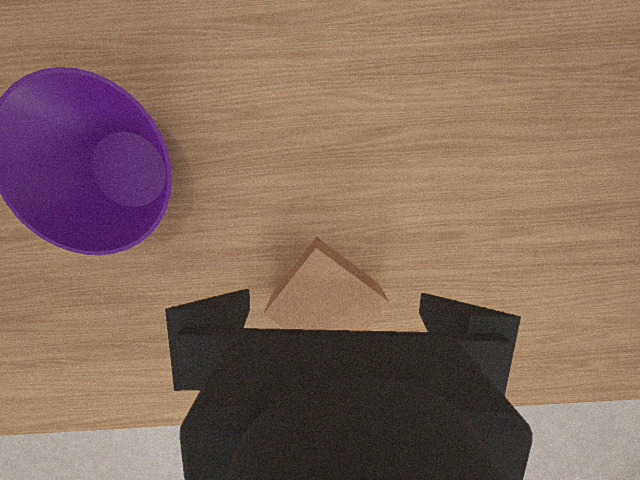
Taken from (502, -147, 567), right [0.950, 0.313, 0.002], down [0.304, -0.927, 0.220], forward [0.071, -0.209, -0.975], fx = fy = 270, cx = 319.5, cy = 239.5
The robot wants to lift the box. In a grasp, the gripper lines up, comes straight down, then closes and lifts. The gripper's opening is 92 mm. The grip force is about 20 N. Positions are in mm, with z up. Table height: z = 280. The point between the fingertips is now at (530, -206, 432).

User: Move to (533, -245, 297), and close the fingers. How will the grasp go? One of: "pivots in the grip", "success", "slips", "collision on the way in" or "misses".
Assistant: collision on the way in

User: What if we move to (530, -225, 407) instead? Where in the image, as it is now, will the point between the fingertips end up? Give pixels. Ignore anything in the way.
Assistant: (323, 310)

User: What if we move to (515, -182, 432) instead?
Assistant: (322, 251)

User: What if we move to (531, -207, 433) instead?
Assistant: (335, 305)

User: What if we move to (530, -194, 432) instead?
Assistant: (341, 282)
